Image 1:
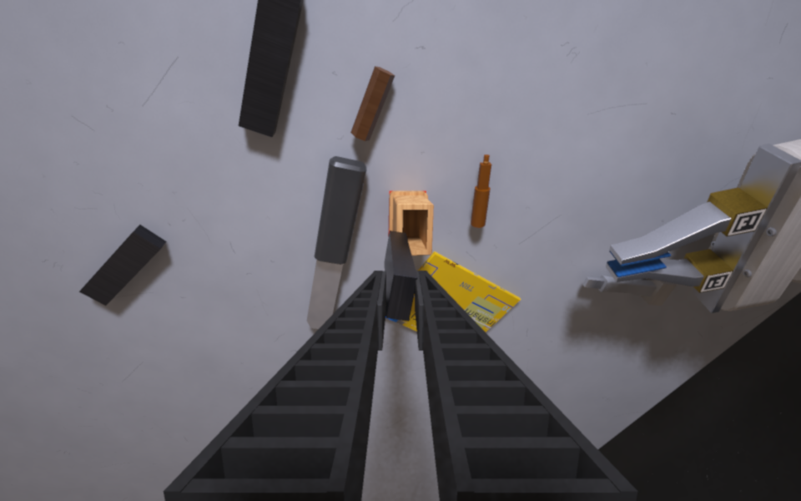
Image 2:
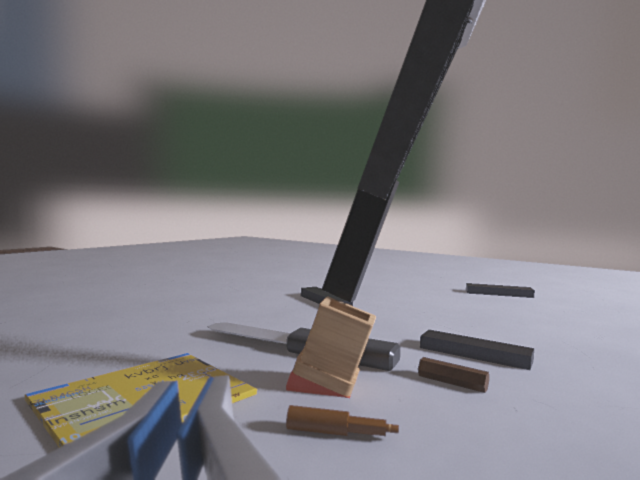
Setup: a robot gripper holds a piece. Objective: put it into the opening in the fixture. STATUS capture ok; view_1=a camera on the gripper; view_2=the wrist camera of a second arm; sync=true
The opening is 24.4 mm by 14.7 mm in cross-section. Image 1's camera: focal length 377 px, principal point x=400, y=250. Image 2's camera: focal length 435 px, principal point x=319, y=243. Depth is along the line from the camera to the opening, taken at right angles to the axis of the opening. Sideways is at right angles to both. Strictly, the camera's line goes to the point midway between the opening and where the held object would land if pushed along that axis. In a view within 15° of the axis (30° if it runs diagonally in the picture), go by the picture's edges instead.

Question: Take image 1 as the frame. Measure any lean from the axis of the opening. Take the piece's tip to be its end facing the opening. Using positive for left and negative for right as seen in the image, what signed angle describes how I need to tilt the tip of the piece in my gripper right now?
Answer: 2°
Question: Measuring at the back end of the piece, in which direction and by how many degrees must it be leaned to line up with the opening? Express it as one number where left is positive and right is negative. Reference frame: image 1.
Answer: -2°
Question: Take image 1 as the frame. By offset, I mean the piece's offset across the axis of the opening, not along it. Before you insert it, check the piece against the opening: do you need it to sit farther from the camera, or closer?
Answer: Closer
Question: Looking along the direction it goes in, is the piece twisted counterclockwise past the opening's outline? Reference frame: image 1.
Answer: No.
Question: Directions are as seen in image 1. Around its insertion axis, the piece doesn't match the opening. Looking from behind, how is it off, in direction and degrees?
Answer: Clockwise by 9°
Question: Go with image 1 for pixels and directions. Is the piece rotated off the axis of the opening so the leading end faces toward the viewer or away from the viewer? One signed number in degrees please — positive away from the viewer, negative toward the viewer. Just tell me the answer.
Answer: +1
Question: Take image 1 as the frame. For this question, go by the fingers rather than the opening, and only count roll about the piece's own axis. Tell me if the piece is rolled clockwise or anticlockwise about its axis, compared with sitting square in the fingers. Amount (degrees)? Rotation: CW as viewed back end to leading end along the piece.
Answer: clockwise, 10°
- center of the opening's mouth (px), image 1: x=414, y=230
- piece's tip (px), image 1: x=394, y=247
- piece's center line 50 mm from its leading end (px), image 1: x=398, y=277
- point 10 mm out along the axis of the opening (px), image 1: x=417, y=234
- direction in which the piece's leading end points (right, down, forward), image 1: [-0.05, -0.28, 0.96]
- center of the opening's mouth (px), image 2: x=348, y=310
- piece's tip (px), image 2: x=338, y=295
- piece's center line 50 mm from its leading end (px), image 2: x=367, y=215
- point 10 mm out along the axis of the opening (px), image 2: x=354, y=293
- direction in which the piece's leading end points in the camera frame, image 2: [-0.33, 0.93, 0.12]
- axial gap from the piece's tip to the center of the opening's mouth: 2.5 mm
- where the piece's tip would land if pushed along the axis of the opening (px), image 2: x=336, y=299
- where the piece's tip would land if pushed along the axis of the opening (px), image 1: x=394, y=246
